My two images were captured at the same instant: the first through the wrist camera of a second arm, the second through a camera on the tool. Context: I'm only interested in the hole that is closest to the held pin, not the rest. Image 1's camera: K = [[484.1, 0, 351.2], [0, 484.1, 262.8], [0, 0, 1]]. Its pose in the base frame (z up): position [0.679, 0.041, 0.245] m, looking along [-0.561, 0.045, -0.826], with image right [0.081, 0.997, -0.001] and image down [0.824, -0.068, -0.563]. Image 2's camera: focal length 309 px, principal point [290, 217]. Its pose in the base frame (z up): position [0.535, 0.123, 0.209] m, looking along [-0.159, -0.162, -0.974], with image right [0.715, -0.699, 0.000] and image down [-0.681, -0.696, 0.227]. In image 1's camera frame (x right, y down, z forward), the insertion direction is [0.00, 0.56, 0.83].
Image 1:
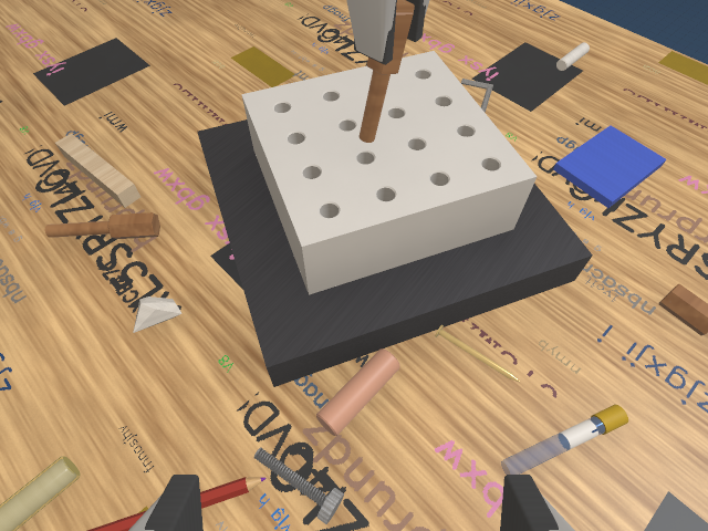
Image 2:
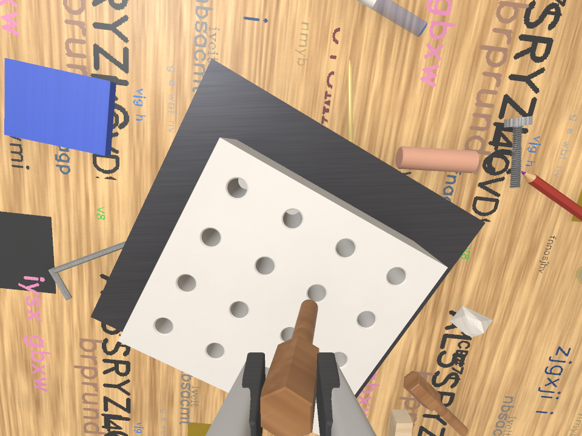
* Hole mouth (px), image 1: [365, 157]
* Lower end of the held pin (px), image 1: [366, 137]
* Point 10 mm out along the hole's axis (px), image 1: [365, 142]
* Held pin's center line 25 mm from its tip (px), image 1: [376, 94]
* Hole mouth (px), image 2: [316, 293]
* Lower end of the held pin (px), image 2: [309, 307]
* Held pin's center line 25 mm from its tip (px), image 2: [303, 335]
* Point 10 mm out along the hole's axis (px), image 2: [318, 304]
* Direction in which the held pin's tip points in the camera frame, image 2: [0.15, -0.14, 0.98]
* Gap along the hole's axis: 9 mm
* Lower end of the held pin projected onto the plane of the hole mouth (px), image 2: [308, 298]
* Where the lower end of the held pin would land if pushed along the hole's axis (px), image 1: [366, 150]

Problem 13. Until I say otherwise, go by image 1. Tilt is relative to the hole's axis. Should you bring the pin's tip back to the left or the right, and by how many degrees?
The right, 9°

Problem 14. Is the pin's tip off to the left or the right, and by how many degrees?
The left, 9°

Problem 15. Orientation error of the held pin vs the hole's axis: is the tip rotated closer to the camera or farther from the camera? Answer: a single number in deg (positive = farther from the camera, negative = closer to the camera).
-4

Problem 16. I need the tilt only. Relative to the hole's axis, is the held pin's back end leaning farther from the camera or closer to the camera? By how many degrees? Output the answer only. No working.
4 degrees farther

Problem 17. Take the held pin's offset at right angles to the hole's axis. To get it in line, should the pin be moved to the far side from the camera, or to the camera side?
To the camera side, 5 mm.

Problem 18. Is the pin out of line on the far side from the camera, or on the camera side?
On the far side from the camera, 5 mm.
